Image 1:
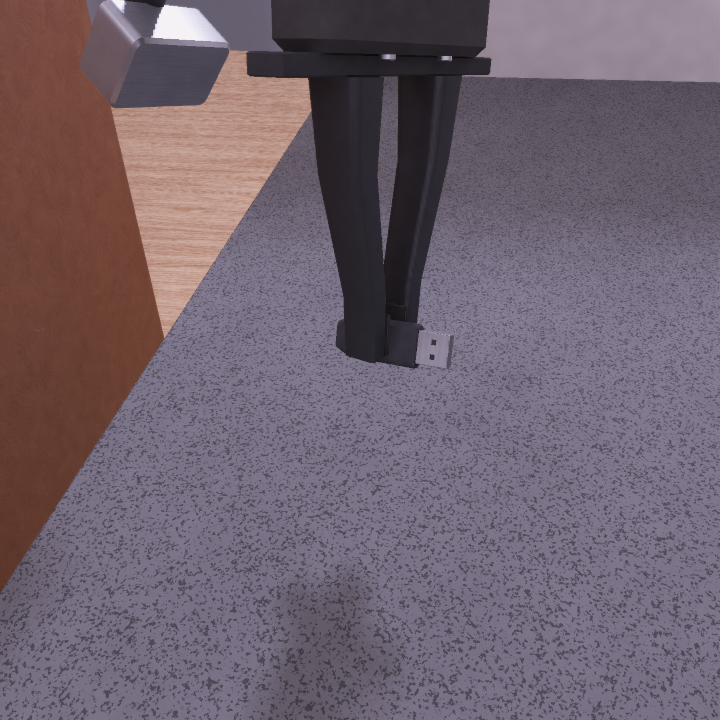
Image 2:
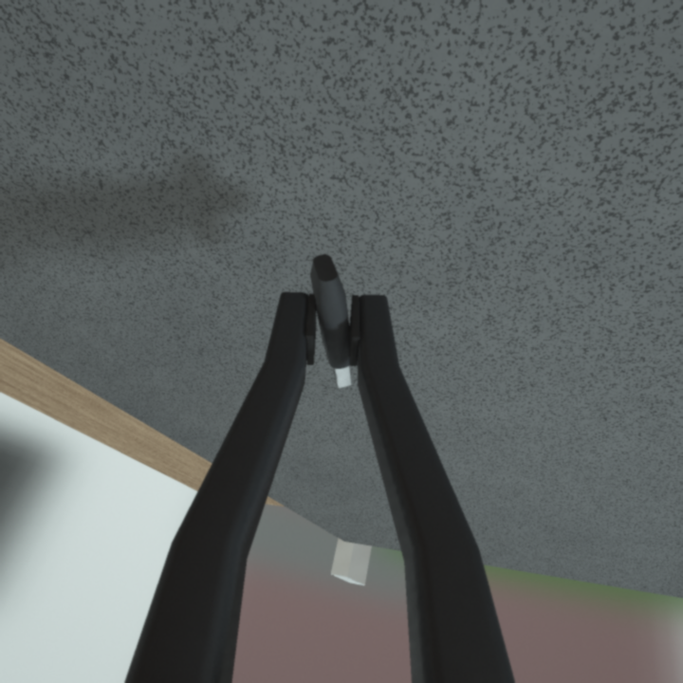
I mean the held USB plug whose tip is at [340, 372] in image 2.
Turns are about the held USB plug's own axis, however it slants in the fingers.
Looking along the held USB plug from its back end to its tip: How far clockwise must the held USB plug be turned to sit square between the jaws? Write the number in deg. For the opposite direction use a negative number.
15
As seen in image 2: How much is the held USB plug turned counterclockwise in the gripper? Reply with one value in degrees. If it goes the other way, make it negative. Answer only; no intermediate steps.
15
